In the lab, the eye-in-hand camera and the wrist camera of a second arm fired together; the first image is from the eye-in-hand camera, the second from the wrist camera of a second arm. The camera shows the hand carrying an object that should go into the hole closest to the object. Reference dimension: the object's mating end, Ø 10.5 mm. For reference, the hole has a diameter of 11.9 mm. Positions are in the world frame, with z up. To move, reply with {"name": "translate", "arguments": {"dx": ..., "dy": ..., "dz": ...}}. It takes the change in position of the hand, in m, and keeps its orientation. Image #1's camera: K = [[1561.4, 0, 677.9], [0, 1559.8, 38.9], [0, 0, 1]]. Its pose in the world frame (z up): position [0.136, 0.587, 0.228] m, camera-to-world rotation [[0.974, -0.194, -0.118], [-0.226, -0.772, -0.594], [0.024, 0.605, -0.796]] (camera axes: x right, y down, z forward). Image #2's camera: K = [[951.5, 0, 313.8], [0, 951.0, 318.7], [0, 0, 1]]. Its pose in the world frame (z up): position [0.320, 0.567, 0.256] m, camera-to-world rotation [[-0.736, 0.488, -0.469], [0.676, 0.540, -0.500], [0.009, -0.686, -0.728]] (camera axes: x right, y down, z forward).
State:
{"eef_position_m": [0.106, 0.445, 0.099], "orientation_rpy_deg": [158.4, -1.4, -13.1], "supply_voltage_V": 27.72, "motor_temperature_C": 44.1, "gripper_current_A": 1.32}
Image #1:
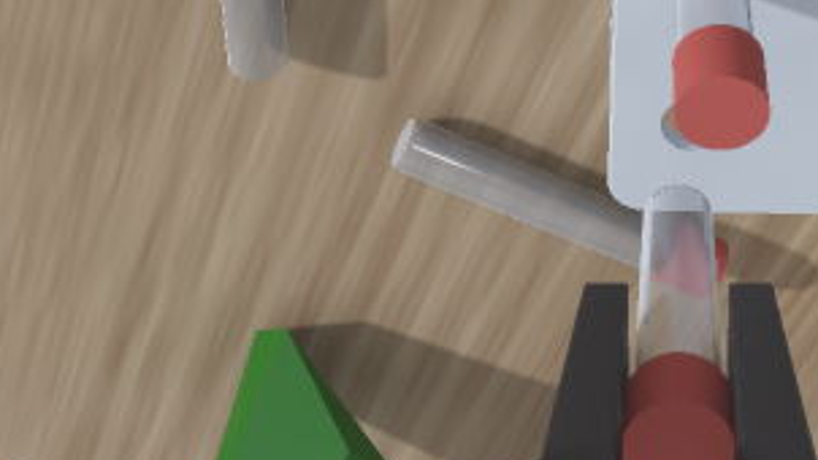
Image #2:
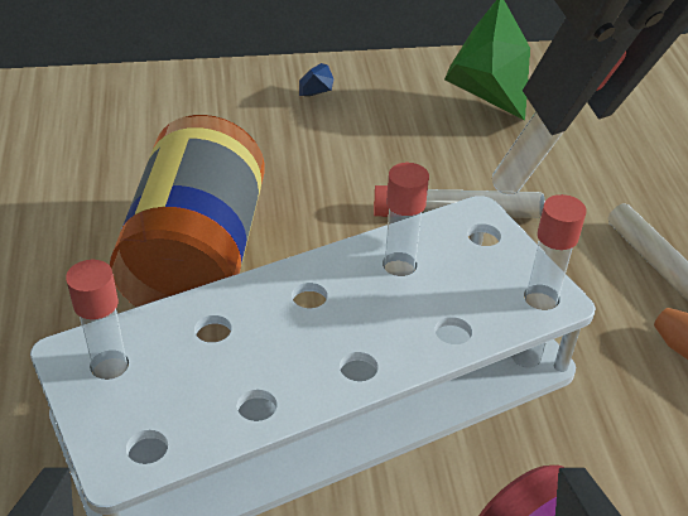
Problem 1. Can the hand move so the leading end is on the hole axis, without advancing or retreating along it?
{"name": "translate", "arguments": {"dx": 0.003, "dy": -0.003, "dz": 0.000}}
